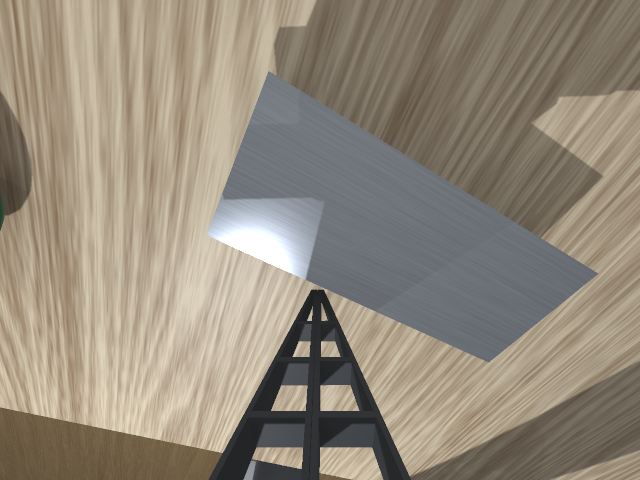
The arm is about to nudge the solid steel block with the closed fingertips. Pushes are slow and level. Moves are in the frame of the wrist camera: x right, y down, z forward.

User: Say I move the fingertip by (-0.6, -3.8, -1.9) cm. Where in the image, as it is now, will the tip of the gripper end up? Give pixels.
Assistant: (304, 219)

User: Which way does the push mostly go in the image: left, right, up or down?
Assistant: up

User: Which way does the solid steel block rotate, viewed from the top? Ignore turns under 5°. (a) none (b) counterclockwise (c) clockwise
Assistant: c
